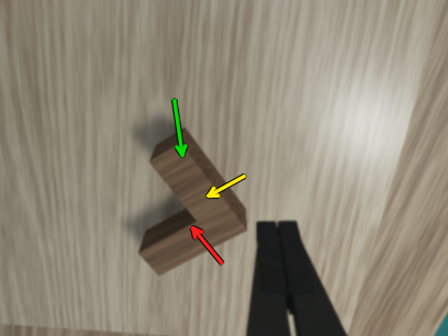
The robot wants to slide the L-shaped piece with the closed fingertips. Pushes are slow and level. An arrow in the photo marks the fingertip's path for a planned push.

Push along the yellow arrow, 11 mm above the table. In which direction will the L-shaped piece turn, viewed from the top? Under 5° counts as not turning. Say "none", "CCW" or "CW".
none
